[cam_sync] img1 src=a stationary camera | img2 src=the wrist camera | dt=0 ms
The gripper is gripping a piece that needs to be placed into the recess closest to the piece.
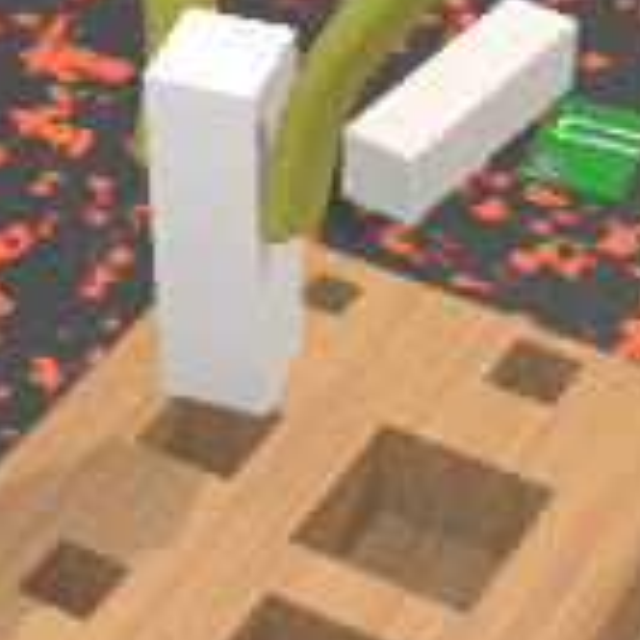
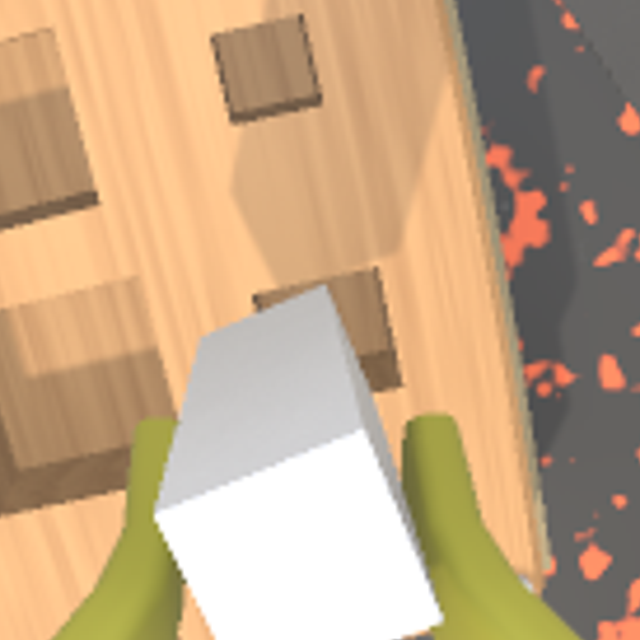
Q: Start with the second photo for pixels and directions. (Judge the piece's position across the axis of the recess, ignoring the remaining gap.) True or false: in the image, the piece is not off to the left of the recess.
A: False
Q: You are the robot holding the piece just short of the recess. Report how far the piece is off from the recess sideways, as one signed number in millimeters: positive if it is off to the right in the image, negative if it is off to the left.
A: -6 mm
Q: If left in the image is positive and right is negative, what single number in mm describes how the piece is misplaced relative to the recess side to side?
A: +6 mm
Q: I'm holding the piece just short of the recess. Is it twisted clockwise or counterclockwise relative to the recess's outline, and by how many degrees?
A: Counterclockwise, 10 degrees.
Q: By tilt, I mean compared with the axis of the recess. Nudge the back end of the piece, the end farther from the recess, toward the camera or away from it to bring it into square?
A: Away from it
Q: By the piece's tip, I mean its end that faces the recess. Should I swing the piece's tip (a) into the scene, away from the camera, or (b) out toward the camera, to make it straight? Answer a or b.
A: b
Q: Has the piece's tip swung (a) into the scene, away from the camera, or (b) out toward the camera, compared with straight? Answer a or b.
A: a
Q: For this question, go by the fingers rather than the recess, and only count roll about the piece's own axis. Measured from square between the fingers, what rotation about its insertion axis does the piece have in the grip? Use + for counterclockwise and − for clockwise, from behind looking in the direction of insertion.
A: 23°
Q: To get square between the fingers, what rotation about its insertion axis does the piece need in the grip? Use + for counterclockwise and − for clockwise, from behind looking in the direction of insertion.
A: -23°
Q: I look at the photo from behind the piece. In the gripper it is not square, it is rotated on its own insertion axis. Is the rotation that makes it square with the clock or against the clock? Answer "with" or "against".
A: with
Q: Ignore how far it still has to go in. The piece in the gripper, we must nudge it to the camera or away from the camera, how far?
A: Away from the camera, 2 mm.
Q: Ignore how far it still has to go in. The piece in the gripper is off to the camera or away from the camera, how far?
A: To the camera, 2 mm.
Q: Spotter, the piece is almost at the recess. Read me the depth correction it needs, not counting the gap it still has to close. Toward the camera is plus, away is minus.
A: -2 mm
